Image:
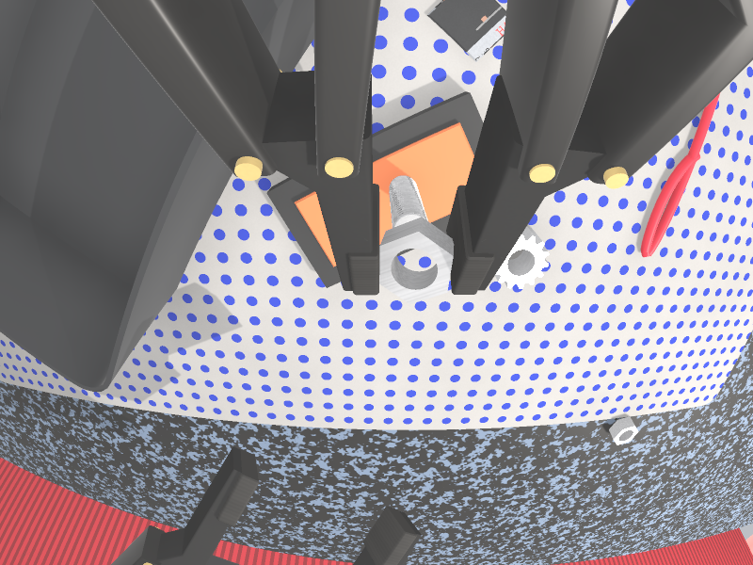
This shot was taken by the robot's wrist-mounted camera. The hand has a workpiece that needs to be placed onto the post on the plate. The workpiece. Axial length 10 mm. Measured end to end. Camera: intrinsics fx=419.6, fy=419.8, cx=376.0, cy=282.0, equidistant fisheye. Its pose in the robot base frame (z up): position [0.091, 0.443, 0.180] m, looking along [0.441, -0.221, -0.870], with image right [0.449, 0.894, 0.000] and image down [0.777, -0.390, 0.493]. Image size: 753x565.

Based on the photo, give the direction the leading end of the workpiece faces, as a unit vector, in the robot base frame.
[0.06, 0.17, -0.98]

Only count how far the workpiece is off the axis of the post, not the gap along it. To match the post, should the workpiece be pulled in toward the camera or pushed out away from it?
Pulled in

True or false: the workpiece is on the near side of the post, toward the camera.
False

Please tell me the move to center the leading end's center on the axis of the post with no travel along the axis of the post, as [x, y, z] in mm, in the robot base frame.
[-0.9, -0.4, 0.0]

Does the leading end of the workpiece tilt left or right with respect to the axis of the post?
Right

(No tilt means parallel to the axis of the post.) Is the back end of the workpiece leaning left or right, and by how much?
Left, 11°

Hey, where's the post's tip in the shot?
(411, 230)

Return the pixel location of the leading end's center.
(417, 252)

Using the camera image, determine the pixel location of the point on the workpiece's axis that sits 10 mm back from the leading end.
(414, 269)

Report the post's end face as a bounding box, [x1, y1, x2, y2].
[393, 213, 429, 247]

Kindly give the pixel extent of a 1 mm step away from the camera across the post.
2.9

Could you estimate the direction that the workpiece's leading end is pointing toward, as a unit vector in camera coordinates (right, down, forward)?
[0.18, -0.51, 0.84]

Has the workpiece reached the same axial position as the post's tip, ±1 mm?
No

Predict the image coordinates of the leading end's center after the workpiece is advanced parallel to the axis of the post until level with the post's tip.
(413, 232)

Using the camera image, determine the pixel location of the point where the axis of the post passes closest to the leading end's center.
(415, 250)
